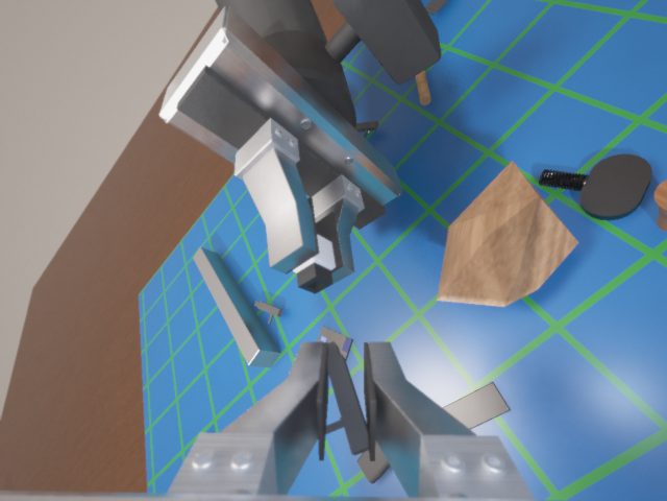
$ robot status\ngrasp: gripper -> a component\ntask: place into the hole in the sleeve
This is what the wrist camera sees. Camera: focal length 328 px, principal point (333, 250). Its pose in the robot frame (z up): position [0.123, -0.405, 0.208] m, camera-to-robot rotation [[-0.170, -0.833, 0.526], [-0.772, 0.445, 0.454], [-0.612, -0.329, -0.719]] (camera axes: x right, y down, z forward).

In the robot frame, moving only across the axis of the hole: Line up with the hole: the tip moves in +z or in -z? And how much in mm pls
+z, 2 mm

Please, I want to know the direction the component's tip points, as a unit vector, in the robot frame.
[0.98, 0.20, -0.06]

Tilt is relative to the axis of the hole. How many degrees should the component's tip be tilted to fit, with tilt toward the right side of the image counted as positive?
9°

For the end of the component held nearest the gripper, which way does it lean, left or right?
right

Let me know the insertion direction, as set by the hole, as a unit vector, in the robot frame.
[1.00, 0.00, -0.07]

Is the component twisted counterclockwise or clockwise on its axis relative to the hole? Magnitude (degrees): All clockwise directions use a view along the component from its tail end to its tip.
Hard to tell from this view: probably between 41° clockwise and 1° clockwise. I'd look again from closer, or from another side.

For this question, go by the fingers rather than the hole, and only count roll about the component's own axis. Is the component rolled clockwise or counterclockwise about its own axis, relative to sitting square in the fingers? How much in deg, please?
Unclear from this view: probably between 16° clockwise and 24° counterclockwise. I'd look again from closer, or from another side.

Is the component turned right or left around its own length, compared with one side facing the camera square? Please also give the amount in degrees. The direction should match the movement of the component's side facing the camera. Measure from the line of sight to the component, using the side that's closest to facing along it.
Unclear from this view: probably between 41° left and 1° left. A closer look or another angle would help.

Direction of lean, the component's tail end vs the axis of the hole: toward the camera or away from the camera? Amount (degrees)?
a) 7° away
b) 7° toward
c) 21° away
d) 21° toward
b

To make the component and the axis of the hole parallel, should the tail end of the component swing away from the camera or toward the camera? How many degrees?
Away, 7°

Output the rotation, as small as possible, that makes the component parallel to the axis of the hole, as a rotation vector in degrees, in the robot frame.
[-1, 0, -11]

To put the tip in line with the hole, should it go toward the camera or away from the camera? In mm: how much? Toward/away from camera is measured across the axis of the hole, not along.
Toward, 1 mm

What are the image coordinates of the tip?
(330, 344)

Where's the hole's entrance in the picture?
(315, 285)

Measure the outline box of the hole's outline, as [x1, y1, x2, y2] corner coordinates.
[307, 281, 324, 289]

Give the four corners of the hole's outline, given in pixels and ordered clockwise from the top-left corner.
(307, 286), (315, 281), (324, 284), (315, 289)

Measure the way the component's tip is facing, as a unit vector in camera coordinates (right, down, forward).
[-0.28, -0.71, 0.65]

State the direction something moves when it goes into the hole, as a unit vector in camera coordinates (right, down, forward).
[-0.13, -0.81, 0.57]

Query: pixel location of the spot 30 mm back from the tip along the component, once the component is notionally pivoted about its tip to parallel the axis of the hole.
(341, 432)

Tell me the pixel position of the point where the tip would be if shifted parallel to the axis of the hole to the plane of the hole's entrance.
(322, 285)

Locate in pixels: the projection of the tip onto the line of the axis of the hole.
(322, 345)

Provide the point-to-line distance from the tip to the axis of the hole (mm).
3 mm
